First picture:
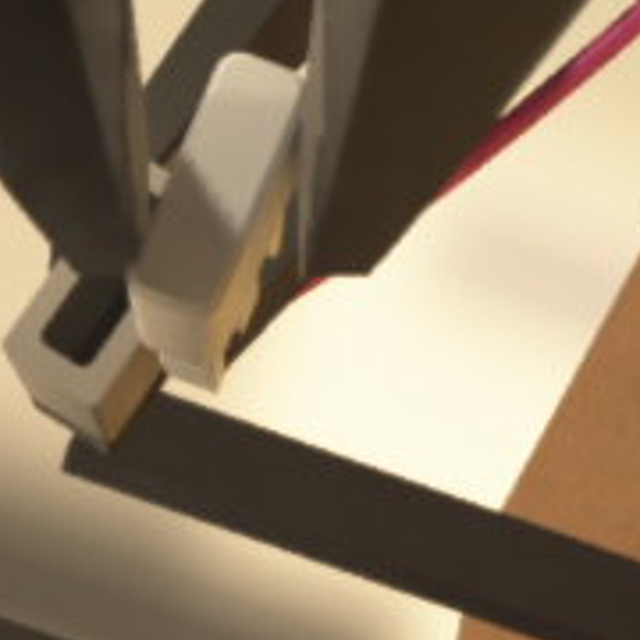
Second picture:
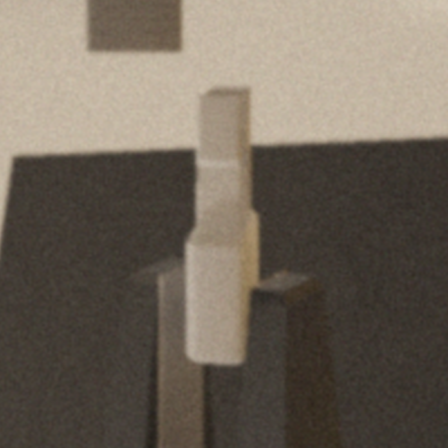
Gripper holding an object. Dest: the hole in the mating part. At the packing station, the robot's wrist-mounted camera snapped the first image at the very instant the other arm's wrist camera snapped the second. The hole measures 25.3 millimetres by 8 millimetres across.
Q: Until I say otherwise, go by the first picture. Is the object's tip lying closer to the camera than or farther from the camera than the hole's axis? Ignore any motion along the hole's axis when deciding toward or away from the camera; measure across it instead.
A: Closer
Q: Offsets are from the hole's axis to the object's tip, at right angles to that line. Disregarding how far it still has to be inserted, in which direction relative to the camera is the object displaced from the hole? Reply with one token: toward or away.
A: toward
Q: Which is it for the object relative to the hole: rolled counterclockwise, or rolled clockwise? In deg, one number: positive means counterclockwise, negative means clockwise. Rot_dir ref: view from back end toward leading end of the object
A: 11
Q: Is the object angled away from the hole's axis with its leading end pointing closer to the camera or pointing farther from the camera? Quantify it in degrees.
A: 0 degrees
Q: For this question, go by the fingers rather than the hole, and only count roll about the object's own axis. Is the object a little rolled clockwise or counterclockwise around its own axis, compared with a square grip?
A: Clockwise
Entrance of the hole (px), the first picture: (114, 277)
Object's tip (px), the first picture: (224, 307)
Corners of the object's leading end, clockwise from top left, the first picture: (231, 222), (281, 241), (217, 395), (165, 374)
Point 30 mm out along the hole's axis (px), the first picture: (93, 193)
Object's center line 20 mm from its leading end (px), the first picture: (222, 255)
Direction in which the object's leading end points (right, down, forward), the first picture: [-0.02, 0.20, 0.98]
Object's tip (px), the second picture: (226, 90)
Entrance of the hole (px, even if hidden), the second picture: (134, 49)
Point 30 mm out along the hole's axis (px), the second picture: (134, 221)
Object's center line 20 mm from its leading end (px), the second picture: (224, 207)
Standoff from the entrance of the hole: 0.0070 m
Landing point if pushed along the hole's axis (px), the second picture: (226, 49)
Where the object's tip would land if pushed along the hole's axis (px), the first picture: (225, 323)
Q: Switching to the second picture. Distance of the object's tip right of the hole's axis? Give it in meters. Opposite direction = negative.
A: 0.0157
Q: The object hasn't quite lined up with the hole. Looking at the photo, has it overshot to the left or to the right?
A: It has overshot to the right.
